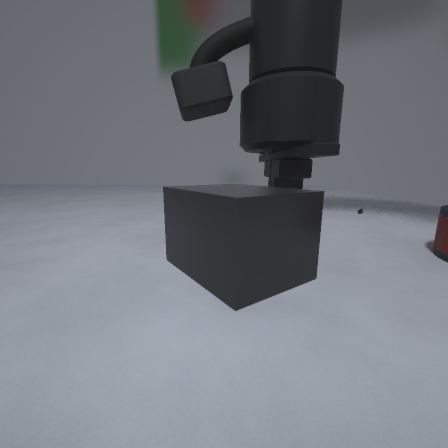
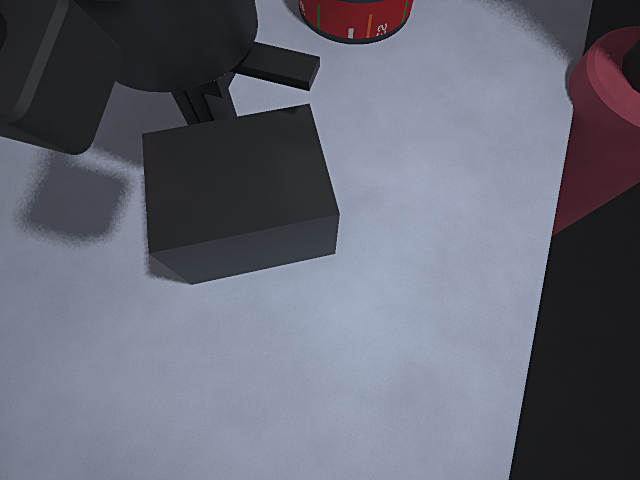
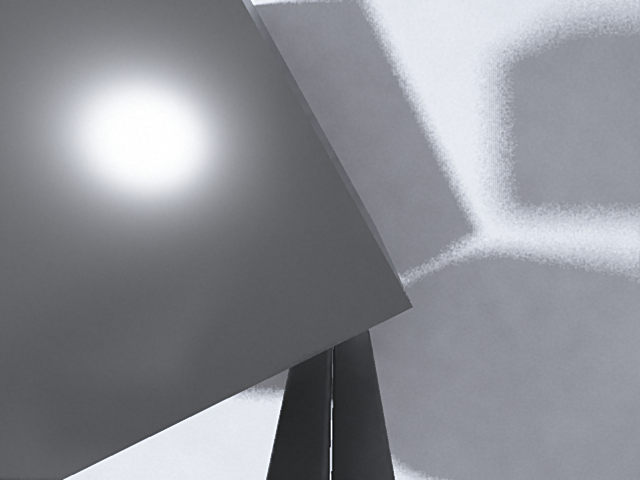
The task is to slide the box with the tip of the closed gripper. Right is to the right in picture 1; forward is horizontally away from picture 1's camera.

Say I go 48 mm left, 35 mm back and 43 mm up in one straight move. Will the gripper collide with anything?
Yes.
